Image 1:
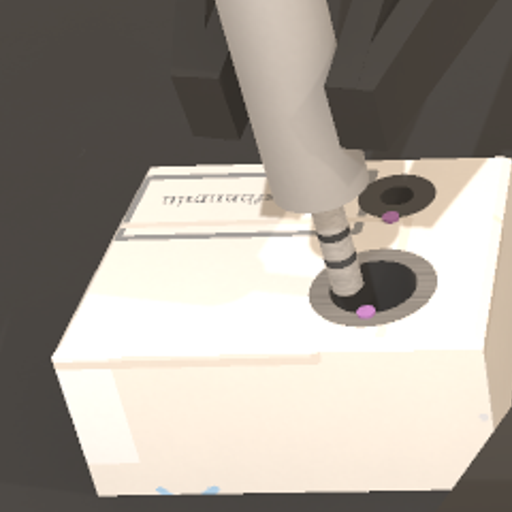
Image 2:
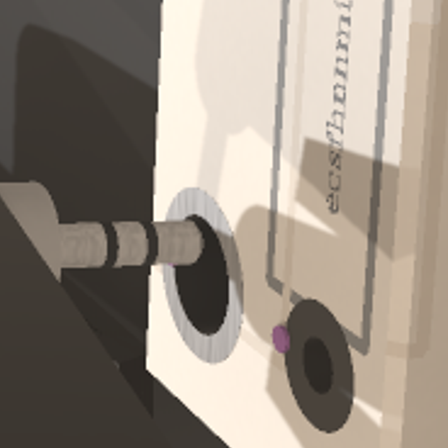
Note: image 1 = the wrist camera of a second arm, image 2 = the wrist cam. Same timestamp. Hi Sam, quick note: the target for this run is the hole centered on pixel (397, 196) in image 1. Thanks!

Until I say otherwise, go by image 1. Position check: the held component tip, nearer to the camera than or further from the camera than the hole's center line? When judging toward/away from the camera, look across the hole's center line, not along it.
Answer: nearer
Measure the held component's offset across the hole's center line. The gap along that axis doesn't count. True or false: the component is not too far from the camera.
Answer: True
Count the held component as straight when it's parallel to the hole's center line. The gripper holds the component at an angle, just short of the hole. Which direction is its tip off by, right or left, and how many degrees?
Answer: Right, 3 degrees
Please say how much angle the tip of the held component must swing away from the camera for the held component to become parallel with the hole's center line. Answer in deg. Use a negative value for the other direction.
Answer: 0
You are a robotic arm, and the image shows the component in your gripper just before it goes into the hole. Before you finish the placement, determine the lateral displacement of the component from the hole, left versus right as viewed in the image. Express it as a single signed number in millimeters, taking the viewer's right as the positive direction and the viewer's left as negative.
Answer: -7.3 mm
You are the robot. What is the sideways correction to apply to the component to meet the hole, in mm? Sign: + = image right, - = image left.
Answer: +7.3 mm
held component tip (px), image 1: (348, 289)
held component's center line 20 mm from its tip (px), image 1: (308, 137)
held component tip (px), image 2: (196, 241)
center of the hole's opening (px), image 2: (318, 365)
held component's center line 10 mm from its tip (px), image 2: (83, 245)
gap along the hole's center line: 0.2 mm
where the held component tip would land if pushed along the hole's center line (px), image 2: (198, 241)
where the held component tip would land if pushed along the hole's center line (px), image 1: (349, 290)
